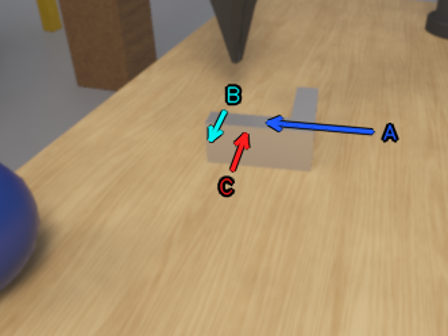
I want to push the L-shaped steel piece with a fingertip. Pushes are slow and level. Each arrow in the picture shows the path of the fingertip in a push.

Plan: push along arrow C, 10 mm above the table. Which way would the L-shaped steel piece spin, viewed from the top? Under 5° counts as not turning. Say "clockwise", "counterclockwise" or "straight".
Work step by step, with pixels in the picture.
The push goes from (232, 169) to (245, 135).
In the picture, it goes mostly up.
The center of mass is at (279, 132). Projected to the push's height, it's at (279, 139).
The push's line passes left of the center of mass.
Pushing up, left of the center of mass, turns it clockwise.
Answer: clockwise
